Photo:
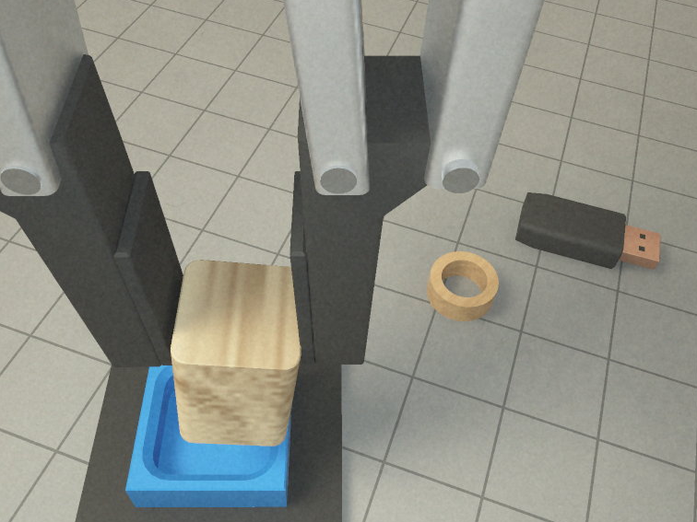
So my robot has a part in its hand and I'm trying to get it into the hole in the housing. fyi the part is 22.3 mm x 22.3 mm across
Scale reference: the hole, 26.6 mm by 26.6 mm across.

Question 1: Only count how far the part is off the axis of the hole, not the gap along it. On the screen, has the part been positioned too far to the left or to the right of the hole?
It has been positioned too far to the right.

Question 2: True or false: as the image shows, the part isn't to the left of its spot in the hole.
True

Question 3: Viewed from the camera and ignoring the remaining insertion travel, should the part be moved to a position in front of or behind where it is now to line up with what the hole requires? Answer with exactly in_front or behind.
behind

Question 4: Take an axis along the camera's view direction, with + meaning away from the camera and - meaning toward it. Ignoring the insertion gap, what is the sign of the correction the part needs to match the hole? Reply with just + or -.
+

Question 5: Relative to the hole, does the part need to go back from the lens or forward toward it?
Back from the lens, 3 mm.

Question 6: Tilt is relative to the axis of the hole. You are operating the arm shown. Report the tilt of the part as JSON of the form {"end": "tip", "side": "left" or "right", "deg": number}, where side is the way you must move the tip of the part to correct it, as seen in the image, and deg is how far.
{"end": "tip", "side": "right", "deg": 5.5}
